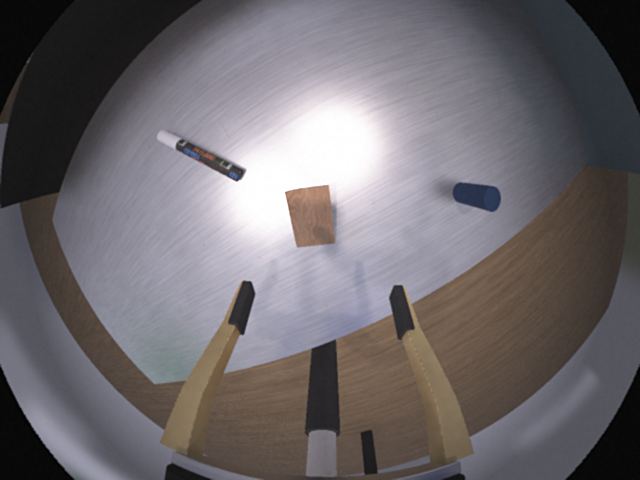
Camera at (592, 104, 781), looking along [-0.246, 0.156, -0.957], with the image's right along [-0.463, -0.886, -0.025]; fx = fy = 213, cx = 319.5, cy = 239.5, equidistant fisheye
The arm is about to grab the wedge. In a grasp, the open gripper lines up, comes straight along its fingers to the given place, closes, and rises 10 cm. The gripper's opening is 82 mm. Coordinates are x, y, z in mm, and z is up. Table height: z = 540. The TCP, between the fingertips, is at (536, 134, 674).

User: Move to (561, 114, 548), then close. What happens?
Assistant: A finger hits the wedge on the way in.
